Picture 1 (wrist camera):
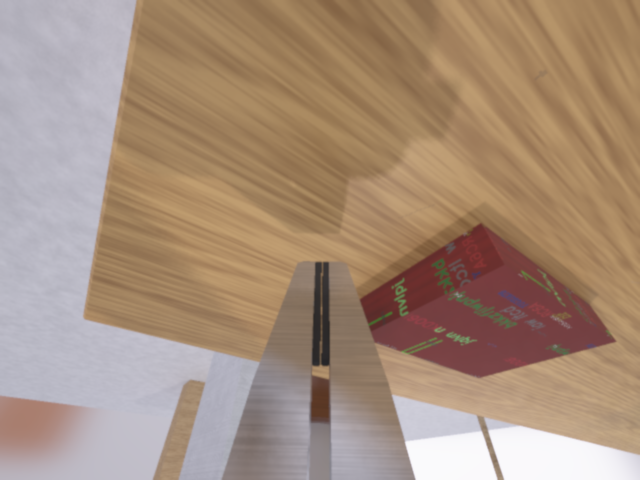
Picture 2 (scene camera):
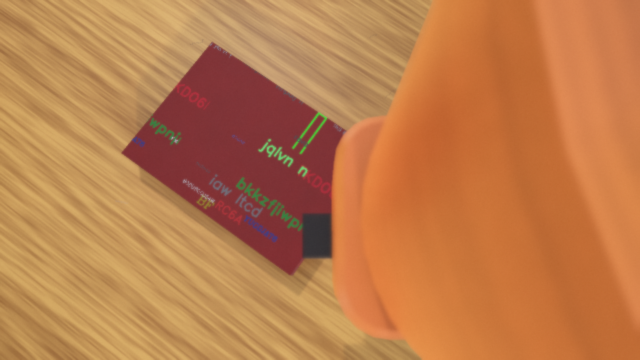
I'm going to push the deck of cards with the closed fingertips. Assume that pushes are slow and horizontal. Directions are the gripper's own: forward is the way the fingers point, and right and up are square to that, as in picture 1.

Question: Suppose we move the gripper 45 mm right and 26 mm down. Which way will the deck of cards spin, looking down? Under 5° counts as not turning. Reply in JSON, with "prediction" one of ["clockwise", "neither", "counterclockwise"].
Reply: {"prediction": "neither"}

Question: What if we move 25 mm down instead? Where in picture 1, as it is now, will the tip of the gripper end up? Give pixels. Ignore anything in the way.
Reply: [321, 300]

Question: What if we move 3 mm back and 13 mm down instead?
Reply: [321, 290]

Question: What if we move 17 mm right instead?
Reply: [368, 265]
